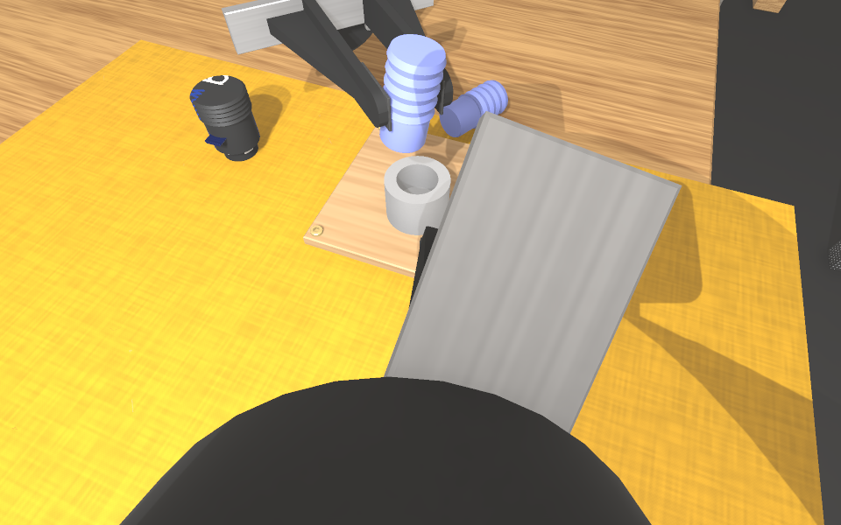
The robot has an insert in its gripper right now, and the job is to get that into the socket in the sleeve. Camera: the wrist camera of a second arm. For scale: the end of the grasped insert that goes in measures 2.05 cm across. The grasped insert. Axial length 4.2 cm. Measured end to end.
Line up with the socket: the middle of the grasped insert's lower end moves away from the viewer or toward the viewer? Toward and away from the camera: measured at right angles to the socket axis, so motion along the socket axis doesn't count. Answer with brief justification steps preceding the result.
Bottom at (402, 137), socket at (417, 179)
Gap along the axis ≈ 30.9 mm
Pushed straight in, it lands at (403, 186)
Its miss has a component of 7.8 px toward the viewer
Scale that way ≈ 1.45 px/mm
Offset = 7.8 / 1.45 = 5.4 mm
Answer: Away
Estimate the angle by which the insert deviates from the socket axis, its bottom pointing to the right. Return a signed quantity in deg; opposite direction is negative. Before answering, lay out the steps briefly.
Bottom at (402, 137)
30 mm back along its center line: (413, 77)
If it were straight, that would be at (400, 76)
The difference has a component of 12.5 px to the right
At about 2.57 px/mm, that's 12.5 / 2.57 = 4.9 mm
Its top leans asin(4.9 / 30) = 9° that way, so its bottom points to the left
Answer: -9
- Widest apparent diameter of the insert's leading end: 44 px
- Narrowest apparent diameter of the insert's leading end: 29 px
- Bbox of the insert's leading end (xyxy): [380, 123, 424, 153]
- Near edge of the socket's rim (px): (417, 194)
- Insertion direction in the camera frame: [-0.01, 0.57, 0.82]
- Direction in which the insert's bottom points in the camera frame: [-0.17, 0.56, 0.81]
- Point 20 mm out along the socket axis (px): (417, 148)
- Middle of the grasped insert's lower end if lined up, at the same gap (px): (417, 129)
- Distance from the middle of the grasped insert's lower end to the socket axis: 8.7 mm
